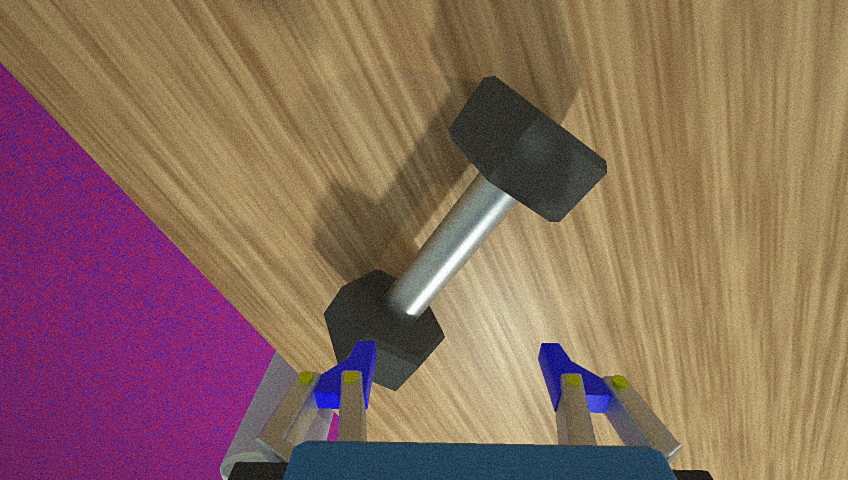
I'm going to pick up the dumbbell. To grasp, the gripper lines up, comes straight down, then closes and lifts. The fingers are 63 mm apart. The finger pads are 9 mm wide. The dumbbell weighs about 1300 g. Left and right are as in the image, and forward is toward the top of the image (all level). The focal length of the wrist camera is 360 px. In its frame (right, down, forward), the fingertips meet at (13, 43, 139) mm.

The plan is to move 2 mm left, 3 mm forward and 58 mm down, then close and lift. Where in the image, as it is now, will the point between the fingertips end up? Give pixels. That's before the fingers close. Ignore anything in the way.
(447, 259)

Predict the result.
It slips out of the fingers as they lift.

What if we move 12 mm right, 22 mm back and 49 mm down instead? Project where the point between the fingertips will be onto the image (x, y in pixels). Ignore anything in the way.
(471, 308)

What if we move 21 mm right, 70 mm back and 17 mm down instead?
(489, 418)

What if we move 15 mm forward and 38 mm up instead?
(467, 421)

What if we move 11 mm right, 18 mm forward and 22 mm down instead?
(483, 278)

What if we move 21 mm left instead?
(401, 349)

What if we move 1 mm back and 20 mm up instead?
(460, 399)

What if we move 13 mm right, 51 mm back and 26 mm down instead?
(475, 381)

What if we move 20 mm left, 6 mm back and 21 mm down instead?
(409, 322)
